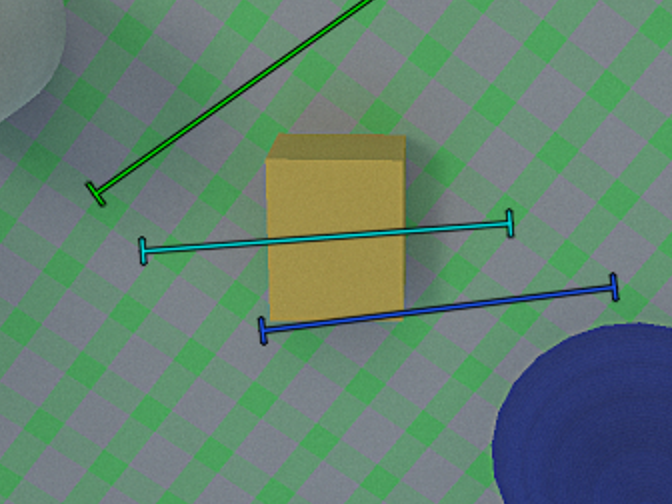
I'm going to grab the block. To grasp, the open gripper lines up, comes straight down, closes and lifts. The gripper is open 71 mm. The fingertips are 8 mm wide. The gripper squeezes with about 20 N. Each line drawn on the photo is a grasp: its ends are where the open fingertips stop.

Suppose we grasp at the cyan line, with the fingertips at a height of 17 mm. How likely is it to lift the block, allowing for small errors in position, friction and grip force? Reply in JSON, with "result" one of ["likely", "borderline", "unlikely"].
{"result": "likely"}
